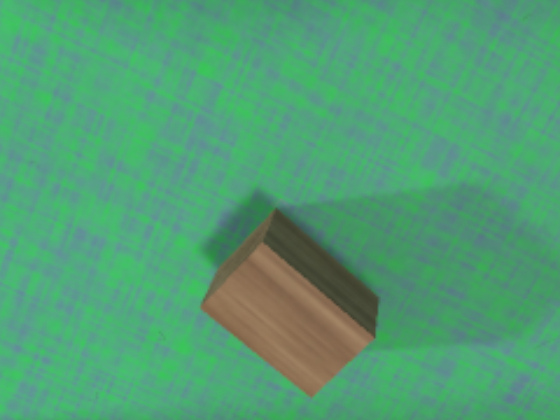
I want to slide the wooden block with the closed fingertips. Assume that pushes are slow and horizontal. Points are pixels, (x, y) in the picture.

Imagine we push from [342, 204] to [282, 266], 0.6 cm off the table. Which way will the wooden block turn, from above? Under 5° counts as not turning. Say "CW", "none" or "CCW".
CCW
